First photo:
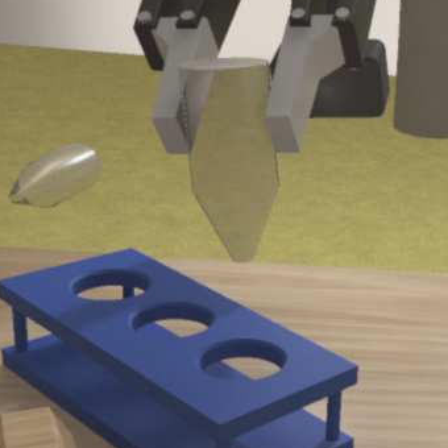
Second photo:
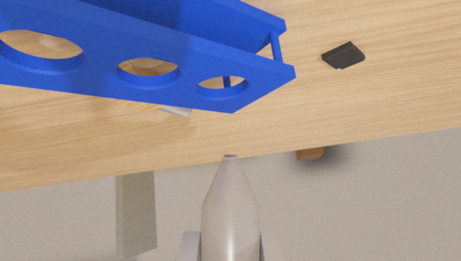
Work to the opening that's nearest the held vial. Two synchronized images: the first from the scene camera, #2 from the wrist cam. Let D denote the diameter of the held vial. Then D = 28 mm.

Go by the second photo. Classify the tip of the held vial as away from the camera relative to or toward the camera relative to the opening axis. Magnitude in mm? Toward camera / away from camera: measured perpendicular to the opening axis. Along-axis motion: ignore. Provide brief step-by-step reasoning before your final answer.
The second photo: leading end at (230, 155), opening at (222, 89)
The first photo: leading end at (243, 259), opening at (241, 358)
Let g be the gap along the axis, d the offset away from the second photo's camera, and s the offset to the right in the second photo
s ≈ 0.0 mm
In the second photo it looks 34.0 mm out along the axis: 0.91 g + 0.41 d = 34.0
In the first photo it looks 33.1 mm out along the axis: 0.88 g - 0.45 d - 0.12 s = 33.1
Solving: g = 37.5 mm, d = -0.3 mm
=> toward, 0.3 mm
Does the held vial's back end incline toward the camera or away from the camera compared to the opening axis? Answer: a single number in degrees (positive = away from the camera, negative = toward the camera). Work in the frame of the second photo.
-2
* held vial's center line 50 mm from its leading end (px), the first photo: (228, 112)
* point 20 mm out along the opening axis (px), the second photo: (226, 123)
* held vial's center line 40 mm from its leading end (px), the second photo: (230, 239)
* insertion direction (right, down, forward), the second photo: [-0.12, -0.96, 0.27]
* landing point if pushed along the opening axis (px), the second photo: (222, 89)
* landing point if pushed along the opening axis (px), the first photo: (242, 358)
